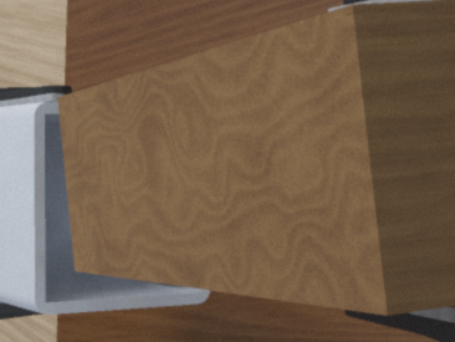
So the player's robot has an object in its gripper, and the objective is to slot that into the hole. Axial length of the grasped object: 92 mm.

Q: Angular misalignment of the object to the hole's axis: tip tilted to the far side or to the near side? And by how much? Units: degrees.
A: Far side, 9°
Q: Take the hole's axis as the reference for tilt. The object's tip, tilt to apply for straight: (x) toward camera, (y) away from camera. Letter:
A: x
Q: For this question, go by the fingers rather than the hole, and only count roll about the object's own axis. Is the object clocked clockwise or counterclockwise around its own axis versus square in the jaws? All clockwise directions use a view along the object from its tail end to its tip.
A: Counterclockwise
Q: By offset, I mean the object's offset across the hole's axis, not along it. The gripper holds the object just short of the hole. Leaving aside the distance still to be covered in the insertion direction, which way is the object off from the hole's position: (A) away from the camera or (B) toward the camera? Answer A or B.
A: B
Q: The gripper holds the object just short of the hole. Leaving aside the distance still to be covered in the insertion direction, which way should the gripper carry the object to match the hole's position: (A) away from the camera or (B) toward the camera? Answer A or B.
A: A
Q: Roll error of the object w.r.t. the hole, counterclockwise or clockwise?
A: Counterclockwise
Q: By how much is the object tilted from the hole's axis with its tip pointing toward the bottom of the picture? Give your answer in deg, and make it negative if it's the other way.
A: 2
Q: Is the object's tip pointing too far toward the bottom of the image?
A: Yes
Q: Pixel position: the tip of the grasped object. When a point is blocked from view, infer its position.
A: [145, 176]
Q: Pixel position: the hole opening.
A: [125, 206]
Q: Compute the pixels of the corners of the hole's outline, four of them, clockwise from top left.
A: [44, 113], [199, 116], [201, 292], [45, 302]
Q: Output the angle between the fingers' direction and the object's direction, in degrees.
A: 4°
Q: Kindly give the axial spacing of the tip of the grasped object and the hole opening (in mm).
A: 9.5 mm
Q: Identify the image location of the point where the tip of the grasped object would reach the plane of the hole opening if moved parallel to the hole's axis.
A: [119, 175]
